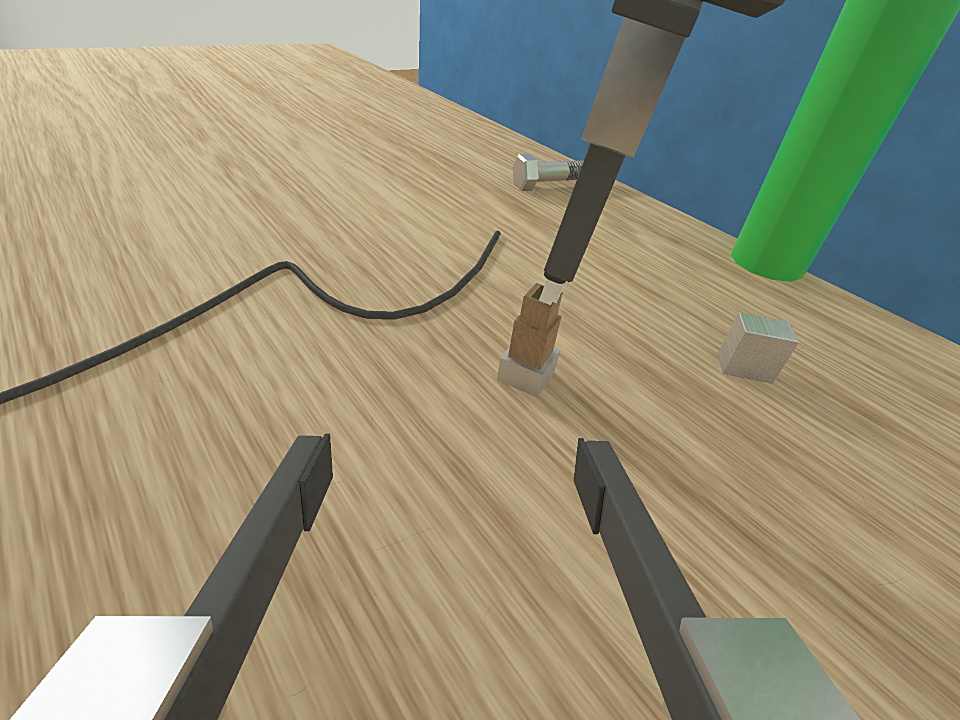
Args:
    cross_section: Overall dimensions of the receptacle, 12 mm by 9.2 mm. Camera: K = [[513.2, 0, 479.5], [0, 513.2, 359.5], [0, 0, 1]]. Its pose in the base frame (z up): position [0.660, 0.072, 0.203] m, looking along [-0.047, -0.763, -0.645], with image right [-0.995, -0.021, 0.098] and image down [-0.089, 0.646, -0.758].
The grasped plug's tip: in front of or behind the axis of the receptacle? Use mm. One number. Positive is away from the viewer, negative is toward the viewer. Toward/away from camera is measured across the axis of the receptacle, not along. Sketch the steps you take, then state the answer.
Tip at (547, 297), receptacle at (543, 293)
Gap along the axis ≈ 0.9 mm
Pushed straight in, it lands at (547, 298)
Its miss has a component of 4.1 px toward the viewer
Scale that way ≈ 1.02 px/mm
Offset = 4.1 / 1.02 = 4.0 mm
Final answer: -4.0
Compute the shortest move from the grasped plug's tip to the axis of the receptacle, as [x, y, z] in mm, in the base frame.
[1.6, -4.4, 0.0]
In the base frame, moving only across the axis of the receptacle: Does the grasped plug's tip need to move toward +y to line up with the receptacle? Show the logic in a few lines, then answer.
Move to the right ≈ -2.4 mm, along [-0.98, 0.19, 0.00]
Move away from the viewer ≈ 4.0 mm, along [-0.19, -0.98, 0.00]
y: -2.4 × 0.19 + 4.0 × -0.98 = -4.4 mm
Final answer: no
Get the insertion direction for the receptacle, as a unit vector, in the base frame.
[0.00, 0.00, -1.00]
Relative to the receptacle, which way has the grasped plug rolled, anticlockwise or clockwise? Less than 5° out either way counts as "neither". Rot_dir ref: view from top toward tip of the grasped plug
anticlockwise
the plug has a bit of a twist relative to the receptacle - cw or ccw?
ccw
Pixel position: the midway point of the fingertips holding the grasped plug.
(564, 262)
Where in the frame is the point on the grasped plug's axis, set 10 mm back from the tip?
(553, 281)
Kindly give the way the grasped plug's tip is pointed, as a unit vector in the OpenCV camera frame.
[-0.21, 0.69, 0.70]
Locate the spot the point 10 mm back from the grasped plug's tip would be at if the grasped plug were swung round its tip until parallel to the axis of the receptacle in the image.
(551, 280)
